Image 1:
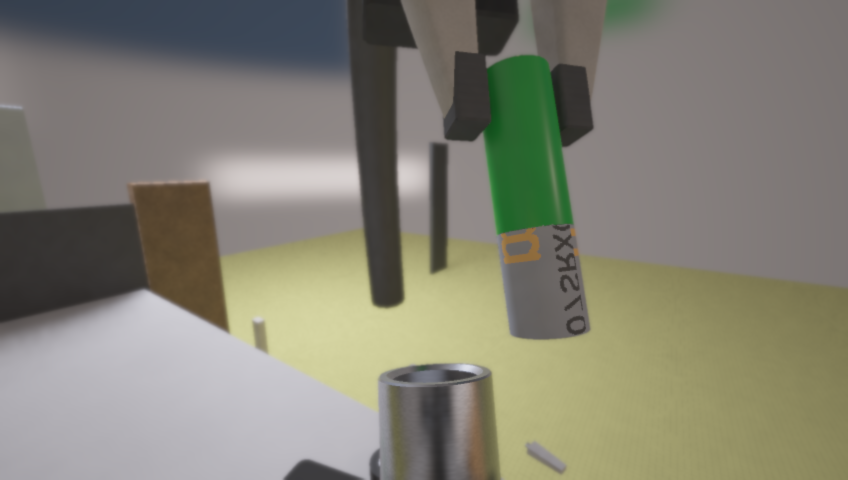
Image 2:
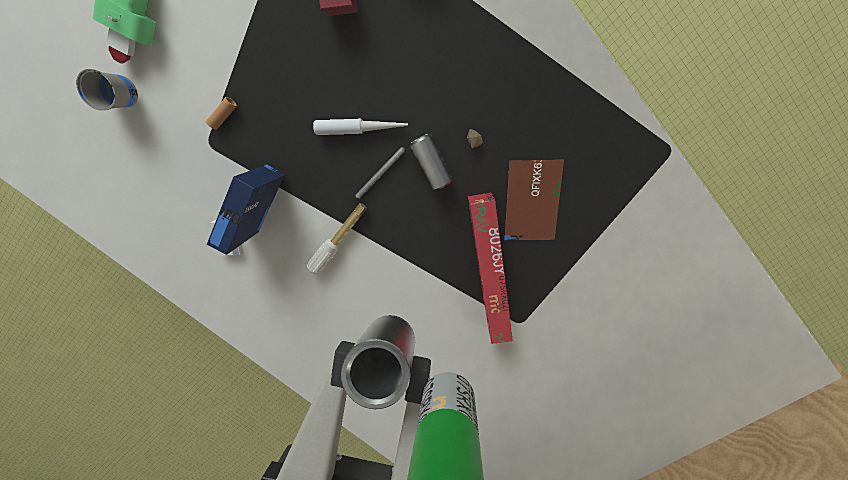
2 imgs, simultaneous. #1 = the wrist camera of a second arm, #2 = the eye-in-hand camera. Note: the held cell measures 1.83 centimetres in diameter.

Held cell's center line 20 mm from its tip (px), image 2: (447, 429)
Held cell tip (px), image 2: (448, 396)
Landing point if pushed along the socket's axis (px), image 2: (447, 388)
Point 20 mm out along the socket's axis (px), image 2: (365, 397)
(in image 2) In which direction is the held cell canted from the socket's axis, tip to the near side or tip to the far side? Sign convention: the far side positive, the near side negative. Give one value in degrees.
-5
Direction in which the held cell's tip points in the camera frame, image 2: [0.09, -0.05, 0.99]
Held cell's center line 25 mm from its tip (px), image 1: (534, 229)
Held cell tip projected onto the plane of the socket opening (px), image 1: (552, 365)
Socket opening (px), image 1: (434, 372)
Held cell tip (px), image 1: (549, 332)
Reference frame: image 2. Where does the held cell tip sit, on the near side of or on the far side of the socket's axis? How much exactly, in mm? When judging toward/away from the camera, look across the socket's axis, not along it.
1.3 mm to the far side
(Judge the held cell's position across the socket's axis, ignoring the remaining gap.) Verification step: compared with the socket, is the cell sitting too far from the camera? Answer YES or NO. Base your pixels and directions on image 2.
YES
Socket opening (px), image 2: (375, 374)
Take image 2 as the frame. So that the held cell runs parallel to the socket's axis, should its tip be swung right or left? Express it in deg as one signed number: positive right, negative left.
-4
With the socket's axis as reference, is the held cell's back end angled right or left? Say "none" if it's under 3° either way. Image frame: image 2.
Left
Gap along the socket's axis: 7.5 mm
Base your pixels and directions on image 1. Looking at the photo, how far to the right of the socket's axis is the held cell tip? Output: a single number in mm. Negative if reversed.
27.4
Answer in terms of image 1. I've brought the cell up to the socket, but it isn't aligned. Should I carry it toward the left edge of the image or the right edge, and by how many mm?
The left edge, 27.4 mm
